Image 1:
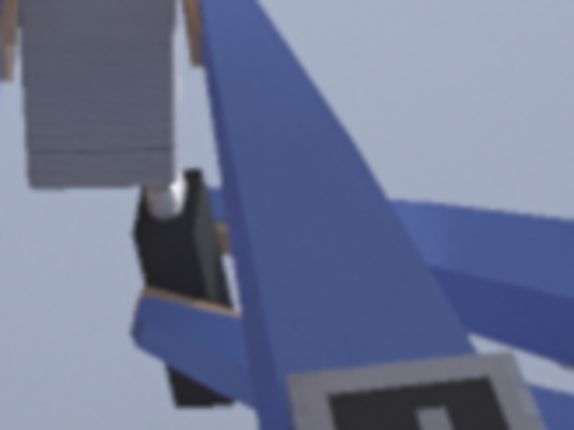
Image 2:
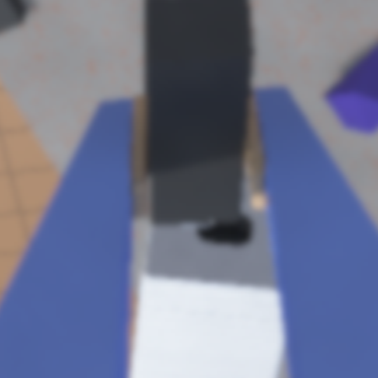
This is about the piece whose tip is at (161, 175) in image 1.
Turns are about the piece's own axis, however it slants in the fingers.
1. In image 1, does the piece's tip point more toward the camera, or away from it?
toward
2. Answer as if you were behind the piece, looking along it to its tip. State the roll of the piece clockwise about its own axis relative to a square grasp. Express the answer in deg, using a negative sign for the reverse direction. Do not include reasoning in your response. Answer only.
1
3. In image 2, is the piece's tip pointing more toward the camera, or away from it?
away
